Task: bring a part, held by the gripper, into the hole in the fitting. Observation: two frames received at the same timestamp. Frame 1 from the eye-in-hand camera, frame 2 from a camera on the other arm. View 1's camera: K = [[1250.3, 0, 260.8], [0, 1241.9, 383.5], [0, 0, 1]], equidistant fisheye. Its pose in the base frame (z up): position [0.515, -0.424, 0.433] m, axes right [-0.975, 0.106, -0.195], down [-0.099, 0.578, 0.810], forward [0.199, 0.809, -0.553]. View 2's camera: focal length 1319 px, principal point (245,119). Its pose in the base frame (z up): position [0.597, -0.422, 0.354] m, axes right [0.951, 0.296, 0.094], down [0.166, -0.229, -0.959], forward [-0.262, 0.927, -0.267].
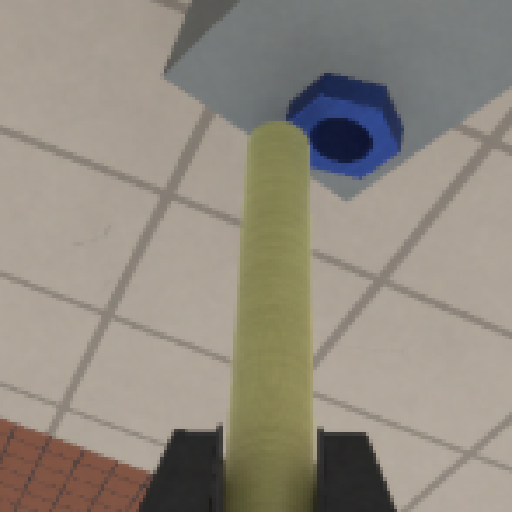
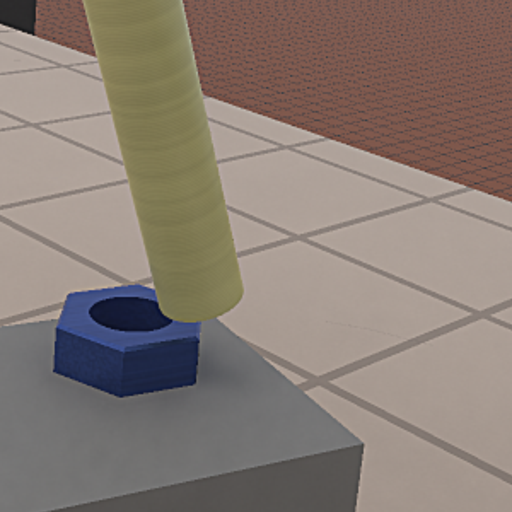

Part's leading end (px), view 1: (278,148)
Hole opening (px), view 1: (341,140)
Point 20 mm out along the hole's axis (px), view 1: (320,230)
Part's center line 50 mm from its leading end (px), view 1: (273,335)
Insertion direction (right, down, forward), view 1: [0.20, -0.81, 0.55]
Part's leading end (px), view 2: (201,296)
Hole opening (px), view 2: (131,313)
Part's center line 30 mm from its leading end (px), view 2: (147,62)
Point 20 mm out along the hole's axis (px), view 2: (143,154)
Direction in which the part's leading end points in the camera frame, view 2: [0.17, 0.88, 0.45]
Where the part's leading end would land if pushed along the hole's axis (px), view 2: (197,337)
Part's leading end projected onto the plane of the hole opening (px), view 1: (284,126)
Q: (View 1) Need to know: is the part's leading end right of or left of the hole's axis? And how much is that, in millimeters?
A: Left, 9.5 mm
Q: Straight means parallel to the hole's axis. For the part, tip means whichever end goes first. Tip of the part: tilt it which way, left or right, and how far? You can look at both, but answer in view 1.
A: 7.0° to the right
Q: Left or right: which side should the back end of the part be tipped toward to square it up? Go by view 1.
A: Left
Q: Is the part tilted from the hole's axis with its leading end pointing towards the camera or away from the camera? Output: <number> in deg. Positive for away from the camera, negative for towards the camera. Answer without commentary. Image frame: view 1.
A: 17.9
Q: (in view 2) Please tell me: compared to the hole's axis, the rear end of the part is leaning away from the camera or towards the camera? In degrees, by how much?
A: Towards, 11.3 degrees
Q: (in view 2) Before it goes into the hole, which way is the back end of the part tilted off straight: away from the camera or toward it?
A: The back end is tilted 11.3° toward the camera.
